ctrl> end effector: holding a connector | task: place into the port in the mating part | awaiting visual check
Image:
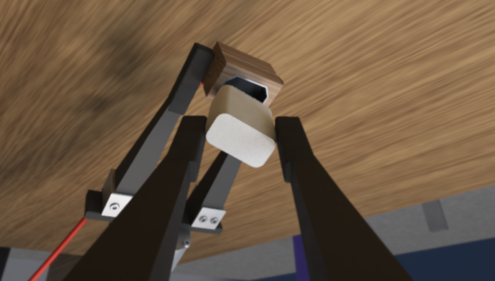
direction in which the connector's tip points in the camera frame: [-0.02, -0.36, 0.93]
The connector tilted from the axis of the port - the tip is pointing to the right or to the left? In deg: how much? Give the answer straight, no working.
right, 7°
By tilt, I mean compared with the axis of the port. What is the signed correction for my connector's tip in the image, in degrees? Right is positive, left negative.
-7°
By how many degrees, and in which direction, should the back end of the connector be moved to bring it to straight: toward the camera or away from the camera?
21°, away from the camera
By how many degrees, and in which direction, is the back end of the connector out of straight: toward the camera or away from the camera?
21°, toward the camera
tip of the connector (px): (241, 103)
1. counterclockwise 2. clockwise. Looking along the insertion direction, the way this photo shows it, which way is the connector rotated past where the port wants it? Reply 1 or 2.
2
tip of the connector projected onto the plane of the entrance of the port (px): (238, 96)
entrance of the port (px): (246, 91)
